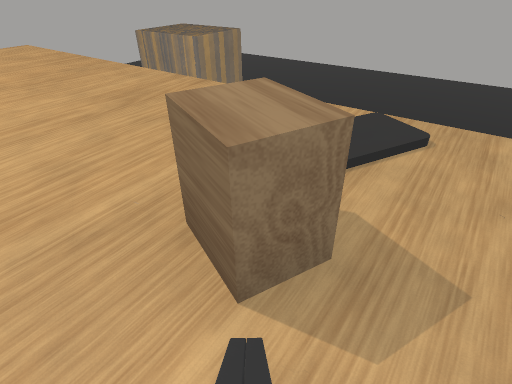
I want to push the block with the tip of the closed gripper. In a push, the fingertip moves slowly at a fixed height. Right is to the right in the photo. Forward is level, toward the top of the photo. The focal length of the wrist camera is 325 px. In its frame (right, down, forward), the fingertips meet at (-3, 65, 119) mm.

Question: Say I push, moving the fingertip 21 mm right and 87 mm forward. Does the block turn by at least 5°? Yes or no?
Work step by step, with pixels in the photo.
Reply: The push goes from (246, 370) to (284, 221).
In the photo, it goes mostly up.
The center of mass is at (252, 180). Projected to the push's height, it's at (253, 219).
The push's line passes right of the center of mass.
Pushing up, right of the center of mass, turns it counterclockwise.
Answer: Yes

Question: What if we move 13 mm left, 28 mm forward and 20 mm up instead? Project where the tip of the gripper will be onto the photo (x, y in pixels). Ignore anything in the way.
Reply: (214, 273)

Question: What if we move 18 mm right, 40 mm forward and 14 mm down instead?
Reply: (285, 303)

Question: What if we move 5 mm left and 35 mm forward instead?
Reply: (236, 293)

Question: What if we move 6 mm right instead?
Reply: (263, 369)

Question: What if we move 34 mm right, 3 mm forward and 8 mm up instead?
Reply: (341, 349)
